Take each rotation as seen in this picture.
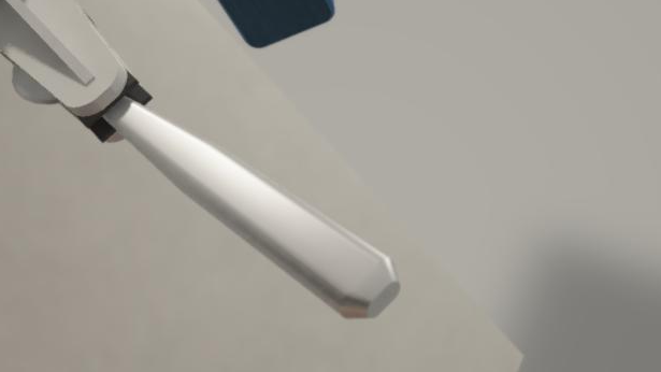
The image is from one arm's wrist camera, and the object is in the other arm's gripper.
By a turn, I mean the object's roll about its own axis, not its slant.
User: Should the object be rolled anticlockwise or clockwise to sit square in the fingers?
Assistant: Anticlockwise
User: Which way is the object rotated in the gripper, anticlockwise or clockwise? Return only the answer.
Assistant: Clockwise
